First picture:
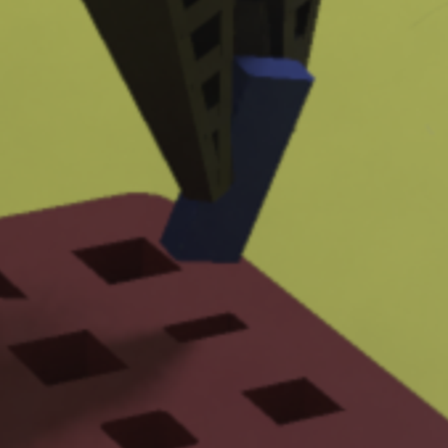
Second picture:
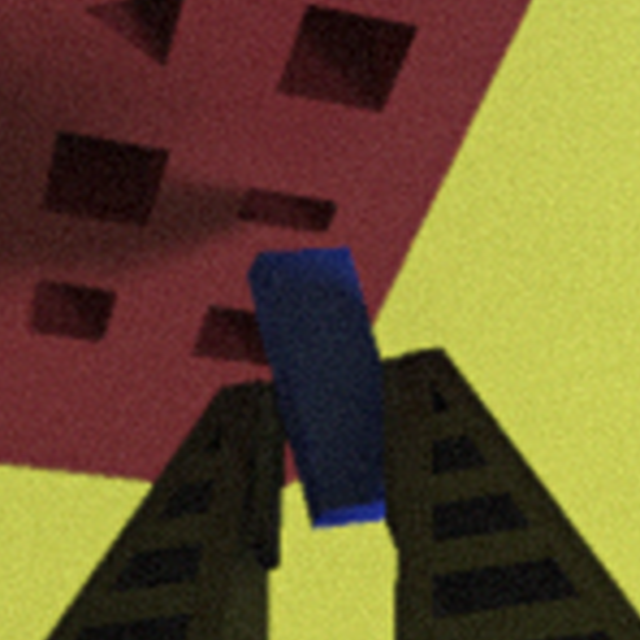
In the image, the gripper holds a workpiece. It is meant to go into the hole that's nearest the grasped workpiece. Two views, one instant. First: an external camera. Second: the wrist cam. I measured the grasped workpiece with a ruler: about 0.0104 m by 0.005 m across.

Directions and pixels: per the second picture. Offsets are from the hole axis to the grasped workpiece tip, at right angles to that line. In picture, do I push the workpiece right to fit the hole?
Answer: No
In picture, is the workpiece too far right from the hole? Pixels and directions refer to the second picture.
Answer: Yes
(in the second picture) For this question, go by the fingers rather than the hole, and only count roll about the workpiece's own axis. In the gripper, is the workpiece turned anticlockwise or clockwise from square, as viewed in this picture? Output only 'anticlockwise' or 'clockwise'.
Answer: clockwise
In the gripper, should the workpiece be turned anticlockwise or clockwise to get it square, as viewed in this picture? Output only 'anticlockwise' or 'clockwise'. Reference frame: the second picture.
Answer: anticlockwise
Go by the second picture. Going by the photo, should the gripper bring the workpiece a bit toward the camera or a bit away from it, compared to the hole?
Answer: A bit away from the camera, 2 mm.
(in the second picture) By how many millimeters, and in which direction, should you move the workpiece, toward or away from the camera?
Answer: 2 mm away from the camera
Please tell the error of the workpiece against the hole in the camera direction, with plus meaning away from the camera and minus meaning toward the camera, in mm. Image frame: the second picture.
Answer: -2 mm
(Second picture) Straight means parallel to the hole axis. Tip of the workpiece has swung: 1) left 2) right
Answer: 1
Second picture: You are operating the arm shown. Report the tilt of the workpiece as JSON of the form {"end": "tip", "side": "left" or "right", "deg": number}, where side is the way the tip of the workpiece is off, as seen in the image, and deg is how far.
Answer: {"end": "tip", "side": "left", "deg": 10}
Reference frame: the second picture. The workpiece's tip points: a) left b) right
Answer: a
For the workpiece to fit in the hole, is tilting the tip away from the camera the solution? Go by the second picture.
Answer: Yes
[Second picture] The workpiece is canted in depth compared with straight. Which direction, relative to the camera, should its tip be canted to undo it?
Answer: Away from the camera
